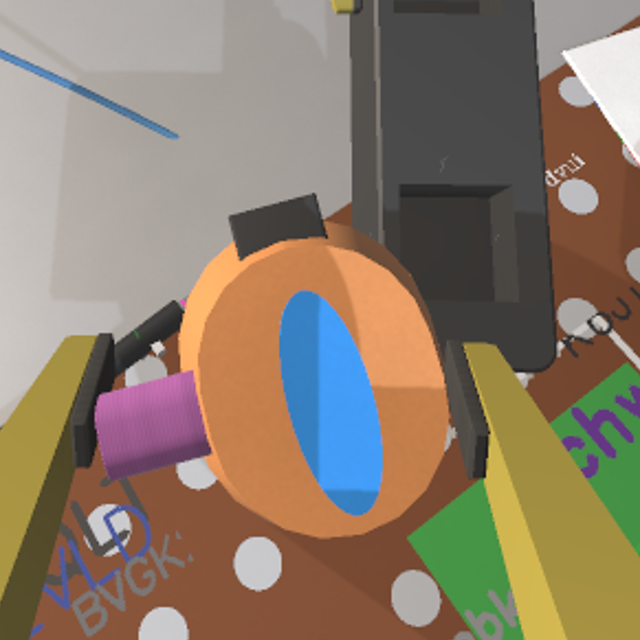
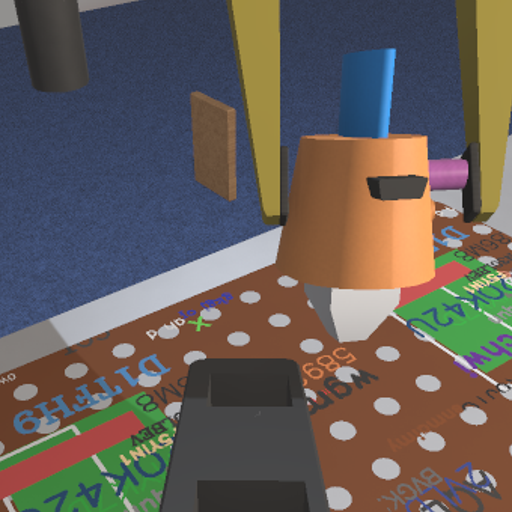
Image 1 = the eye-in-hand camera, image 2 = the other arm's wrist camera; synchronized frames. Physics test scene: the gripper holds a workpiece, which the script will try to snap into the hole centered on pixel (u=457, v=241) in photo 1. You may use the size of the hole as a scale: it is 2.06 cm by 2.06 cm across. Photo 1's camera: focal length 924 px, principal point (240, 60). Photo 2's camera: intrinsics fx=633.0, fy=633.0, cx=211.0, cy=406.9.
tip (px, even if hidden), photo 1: (308, 362)
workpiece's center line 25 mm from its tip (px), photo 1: (313, 371)
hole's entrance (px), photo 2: (249, 389)
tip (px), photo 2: (346, 336)
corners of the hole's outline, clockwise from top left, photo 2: (210, 373), (287, 373), (292, 406), (206, 406)
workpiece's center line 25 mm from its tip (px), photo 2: (353, 244)
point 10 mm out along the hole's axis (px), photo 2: (249, 351)
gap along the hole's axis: 6.6 mm
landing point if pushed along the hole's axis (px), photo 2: (345, 359)
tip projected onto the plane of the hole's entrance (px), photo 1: (307, 360)
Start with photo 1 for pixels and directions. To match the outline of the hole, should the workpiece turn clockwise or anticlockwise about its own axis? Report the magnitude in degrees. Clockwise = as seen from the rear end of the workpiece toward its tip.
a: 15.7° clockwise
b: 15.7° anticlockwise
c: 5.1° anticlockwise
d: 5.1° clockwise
a
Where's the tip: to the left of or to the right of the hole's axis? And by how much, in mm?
27.4 mm left
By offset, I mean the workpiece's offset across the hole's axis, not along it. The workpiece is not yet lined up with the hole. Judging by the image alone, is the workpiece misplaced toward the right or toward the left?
Toward the left
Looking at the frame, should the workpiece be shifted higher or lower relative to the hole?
Higher
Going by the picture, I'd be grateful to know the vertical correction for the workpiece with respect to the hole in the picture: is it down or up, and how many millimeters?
Up, 20.4 mm
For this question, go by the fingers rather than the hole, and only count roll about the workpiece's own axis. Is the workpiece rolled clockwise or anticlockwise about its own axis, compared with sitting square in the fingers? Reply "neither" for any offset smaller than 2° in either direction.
anticlockwise
